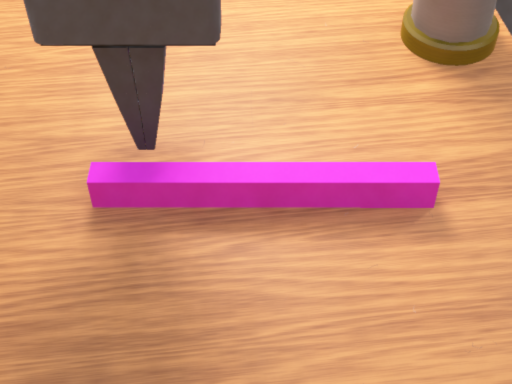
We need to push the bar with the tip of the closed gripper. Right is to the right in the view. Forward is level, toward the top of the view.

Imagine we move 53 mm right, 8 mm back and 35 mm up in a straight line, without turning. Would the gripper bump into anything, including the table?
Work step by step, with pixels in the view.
Path of the gripper's tip: (147, 146) to (210, 120)
Height above the table: 16 mm to 51 mm
Nothing is in the way.
Answer: No
